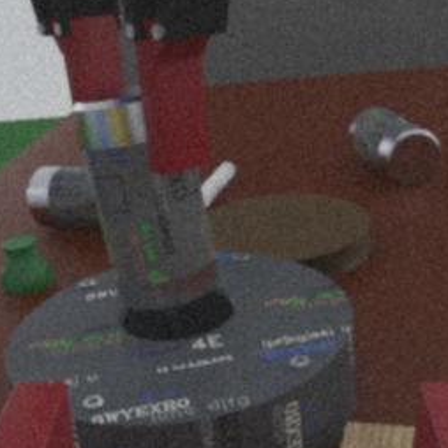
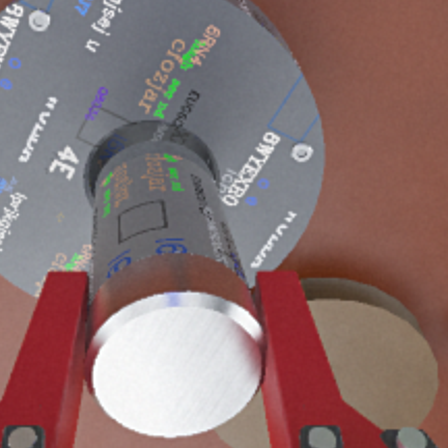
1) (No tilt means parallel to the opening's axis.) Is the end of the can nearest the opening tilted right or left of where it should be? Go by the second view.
left

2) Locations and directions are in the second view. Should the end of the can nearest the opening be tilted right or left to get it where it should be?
right

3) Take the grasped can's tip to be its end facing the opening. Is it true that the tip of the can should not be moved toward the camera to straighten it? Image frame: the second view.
No

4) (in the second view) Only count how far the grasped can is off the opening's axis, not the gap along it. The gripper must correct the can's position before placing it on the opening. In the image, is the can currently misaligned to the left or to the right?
To the right

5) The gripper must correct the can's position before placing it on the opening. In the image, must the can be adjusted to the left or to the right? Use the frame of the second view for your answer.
To the left

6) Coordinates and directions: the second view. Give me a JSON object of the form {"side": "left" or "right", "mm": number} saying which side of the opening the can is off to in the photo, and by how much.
{"side": "right", "mm": 1}
